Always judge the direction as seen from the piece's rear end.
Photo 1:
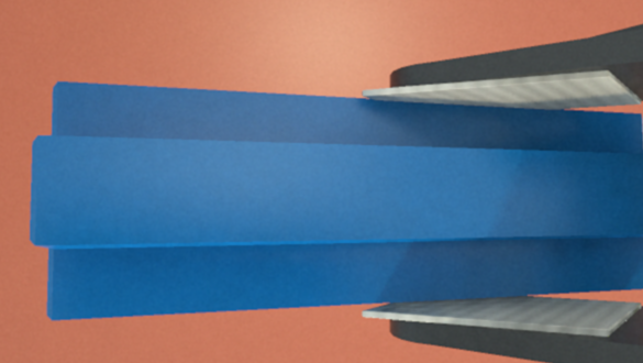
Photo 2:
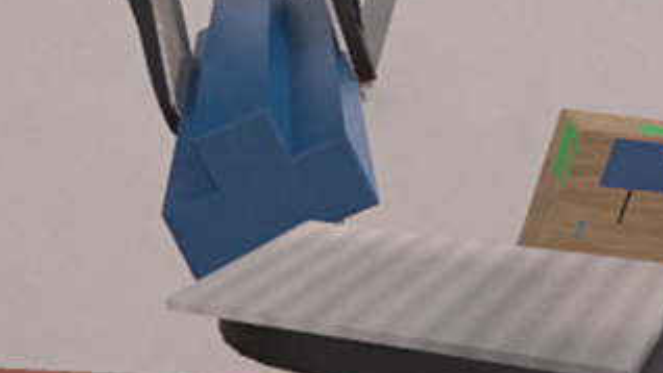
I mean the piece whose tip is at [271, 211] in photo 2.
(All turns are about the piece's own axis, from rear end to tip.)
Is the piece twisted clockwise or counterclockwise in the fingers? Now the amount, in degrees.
Clockwise, 6°
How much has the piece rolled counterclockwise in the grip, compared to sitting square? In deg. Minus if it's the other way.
-6
